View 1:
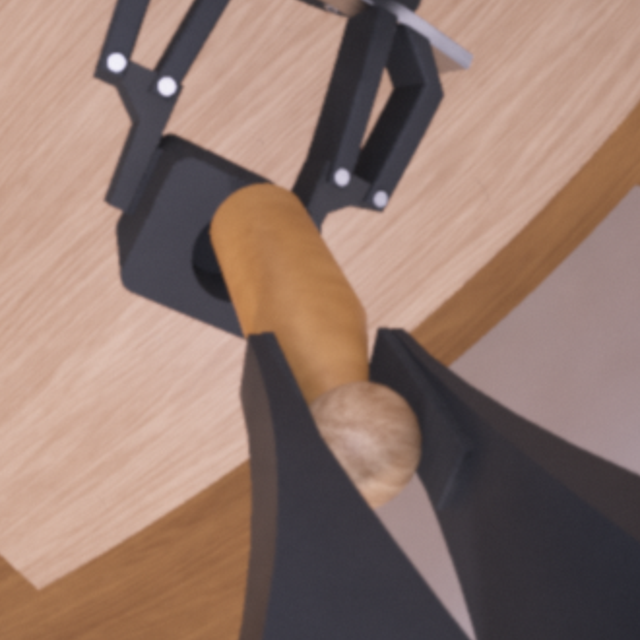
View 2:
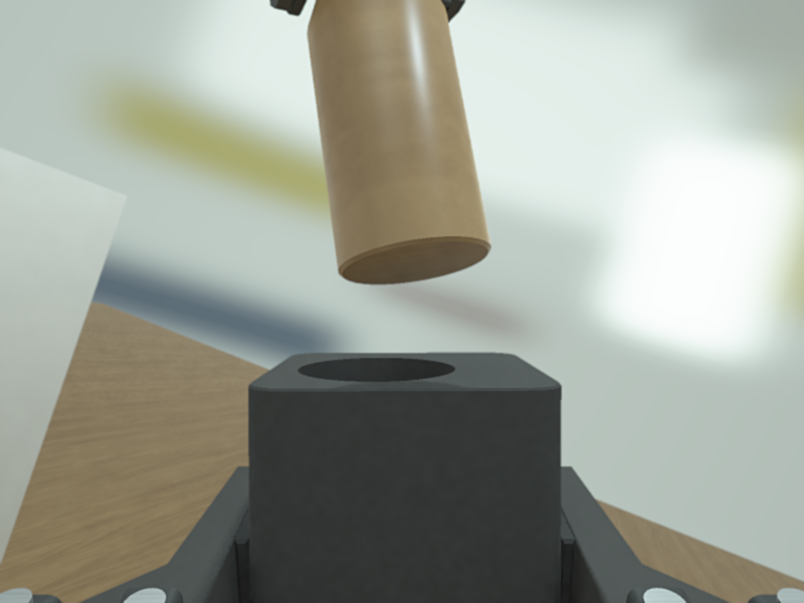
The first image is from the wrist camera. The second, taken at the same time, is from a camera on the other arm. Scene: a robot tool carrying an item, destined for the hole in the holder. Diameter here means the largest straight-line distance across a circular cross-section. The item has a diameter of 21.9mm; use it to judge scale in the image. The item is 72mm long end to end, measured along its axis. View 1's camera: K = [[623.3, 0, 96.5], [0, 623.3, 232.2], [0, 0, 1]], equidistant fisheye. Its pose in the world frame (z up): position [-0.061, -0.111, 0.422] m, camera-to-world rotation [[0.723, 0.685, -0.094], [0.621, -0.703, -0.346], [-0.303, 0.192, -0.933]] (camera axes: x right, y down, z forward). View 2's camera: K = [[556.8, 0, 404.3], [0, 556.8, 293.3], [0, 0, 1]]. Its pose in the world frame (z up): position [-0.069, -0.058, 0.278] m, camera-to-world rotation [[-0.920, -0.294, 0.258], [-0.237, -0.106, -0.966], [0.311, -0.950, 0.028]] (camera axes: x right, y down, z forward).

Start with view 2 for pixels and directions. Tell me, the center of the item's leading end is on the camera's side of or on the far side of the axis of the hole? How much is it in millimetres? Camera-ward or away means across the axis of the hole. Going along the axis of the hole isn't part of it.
11.6 mm to the camera's side

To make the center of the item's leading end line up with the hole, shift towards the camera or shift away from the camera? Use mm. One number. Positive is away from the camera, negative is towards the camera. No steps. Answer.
11.6

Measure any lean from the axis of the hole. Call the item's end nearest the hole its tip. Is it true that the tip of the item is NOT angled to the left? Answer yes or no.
yes

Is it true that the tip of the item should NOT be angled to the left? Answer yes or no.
no

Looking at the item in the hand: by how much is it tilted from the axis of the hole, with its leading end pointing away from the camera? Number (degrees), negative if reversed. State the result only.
-13

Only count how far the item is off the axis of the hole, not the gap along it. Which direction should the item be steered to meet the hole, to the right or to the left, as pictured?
It should be steered to the left.

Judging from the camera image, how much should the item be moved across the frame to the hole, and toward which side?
5.8 mm toward the left

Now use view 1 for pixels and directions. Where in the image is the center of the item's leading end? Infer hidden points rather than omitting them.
x=257, y=225

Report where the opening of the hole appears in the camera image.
x=240, y=256

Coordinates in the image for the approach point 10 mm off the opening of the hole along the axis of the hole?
x=249, y=270

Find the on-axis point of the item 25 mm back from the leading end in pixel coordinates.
x=290, y=294

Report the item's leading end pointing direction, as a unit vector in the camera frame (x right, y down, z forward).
[-0.04, -0.53, 0.85]

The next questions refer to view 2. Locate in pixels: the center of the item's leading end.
x=415, y=265

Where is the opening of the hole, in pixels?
x=377, y=368

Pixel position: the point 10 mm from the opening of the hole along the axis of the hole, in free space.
x=376, y=306

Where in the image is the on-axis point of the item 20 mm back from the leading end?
x=394, y=136

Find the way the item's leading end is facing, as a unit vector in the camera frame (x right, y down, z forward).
[0.15, 0.97, -0.20]

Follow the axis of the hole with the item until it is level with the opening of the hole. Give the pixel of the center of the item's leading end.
x=415, y=380

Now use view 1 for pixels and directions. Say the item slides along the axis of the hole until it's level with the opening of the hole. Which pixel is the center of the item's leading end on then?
x=241, y=207

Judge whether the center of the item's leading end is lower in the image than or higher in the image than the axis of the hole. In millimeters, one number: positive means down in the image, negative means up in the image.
-13.0

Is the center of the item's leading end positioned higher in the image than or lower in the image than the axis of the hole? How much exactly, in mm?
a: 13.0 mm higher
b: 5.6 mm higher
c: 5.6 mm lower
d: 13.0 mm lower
a
